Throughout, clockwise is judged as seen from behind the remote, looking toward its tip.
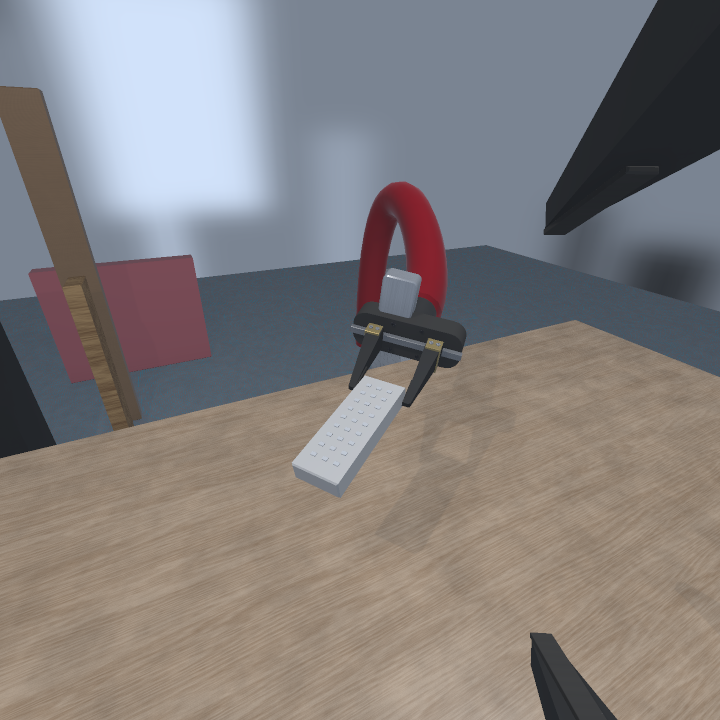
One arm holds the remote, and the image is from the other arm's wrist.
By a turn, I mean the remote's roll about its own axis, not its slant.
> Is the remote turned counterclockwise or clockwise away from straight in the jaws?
clockwise
